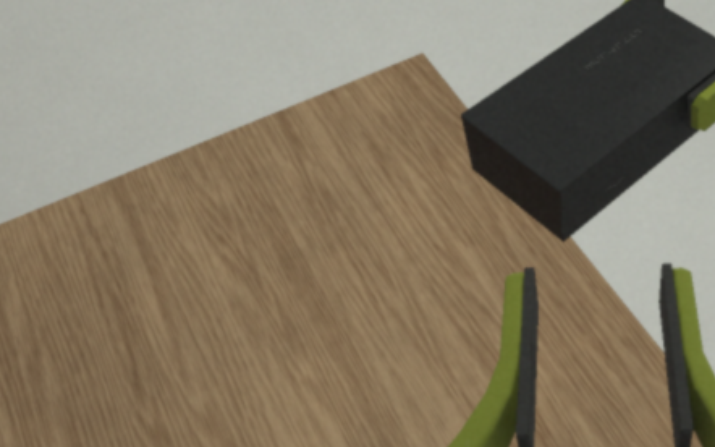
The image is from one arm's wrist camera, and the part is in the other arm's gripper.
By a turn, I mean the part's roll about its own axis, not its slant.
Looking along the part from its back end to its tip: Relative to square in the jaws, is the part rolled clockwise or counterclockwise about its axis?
counterclockwise
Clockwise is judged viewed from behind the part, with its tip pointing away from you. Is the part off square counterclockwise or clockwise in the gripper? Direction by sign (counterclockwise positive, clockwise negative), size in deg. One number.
7
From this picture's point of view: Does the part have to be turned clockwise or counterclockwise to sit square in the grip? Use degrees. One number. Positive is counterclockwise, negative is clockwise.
7
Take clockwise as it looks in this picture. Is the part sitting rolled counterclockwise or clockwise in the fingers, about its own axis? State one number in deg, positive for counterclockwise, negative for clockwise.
-7
